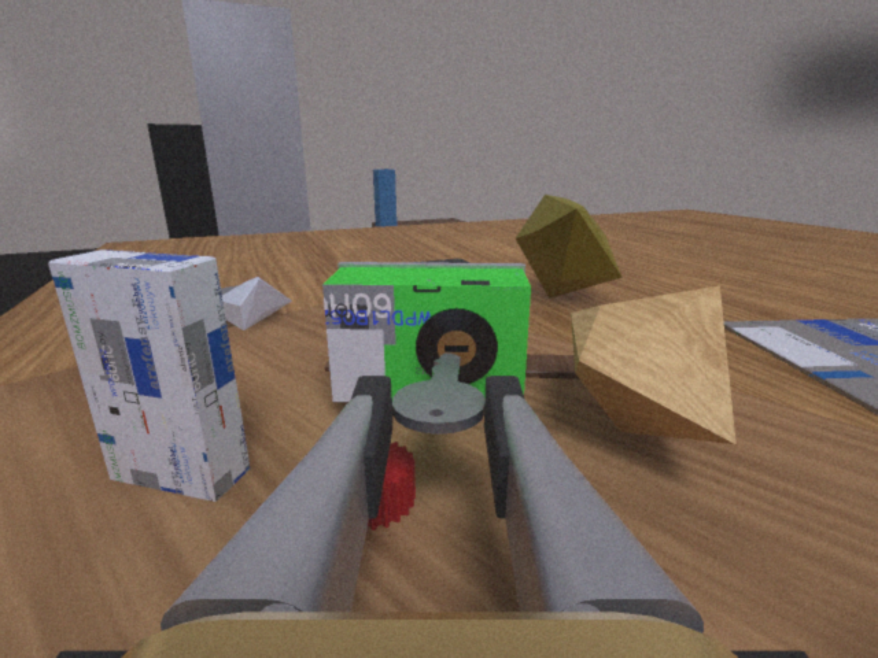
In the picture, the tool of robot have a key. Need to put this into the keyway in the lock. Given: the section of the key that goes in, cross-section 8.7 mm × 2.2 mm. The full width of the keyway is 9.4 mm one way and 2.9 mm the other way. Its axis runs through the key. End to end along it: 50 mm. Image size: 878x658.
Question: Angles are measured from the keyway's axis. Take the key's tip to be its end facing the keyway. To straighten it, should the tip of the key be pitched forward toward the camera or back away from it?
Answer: The tip should be pitched forward toward the camera.
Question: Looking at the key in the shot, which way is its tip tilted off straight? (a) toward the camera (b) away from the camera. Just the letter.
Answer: b
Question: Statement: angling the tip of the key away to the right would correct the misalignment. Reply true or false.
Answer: false
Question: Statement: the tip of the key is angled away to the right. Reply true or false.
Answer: true
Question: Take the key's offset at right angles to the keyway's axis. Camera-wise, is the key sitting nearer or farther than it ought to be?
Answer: nearer
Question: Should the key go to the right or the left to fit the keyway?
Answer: It should go to the right.
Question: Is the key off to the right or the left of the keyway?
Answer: It's off to the left.
